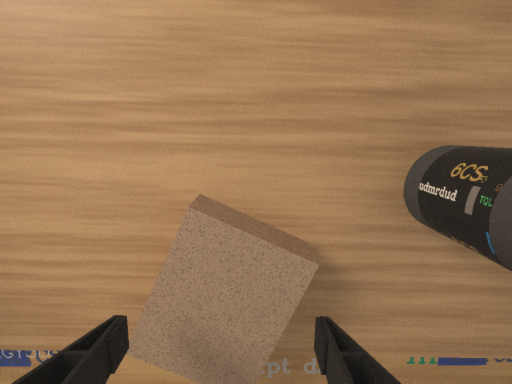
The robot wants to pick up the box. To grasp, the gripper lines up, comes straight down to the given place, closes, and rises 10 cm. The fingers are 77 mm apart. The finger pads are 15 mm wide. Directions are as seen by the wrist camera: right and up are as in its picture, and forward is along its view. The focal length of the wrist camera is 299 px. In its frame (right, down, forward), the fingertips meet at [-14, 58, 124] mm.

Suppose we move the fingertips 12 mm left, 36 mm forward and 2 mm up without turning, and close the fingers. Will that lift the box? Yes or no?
No
